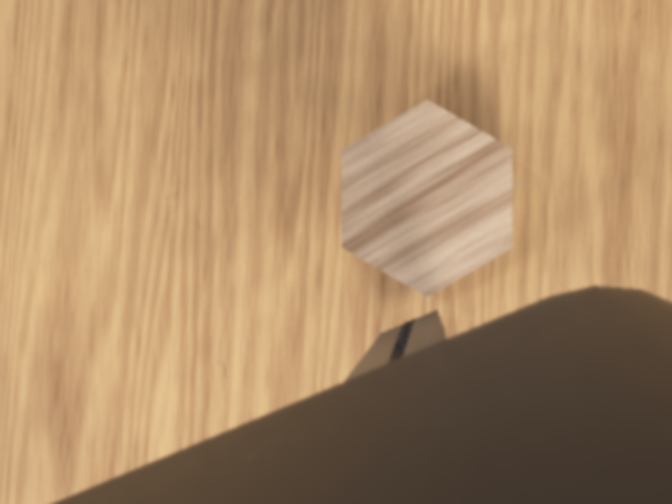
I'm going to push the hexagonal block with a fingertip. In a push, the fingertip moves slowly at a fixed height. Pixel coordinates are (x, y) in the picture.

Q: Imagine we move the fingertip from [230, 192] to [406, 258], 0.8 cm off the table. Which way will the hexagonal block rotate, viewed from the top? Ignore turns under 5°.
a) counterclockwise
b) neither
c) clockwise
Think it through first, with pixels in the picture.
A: In the picture, it goes mostly right.
The center of mass is at [429, 196].
The push's line passes below the center of mass.
Pushing right, below the center of mass, turns it counterclockwise.
Answer: a
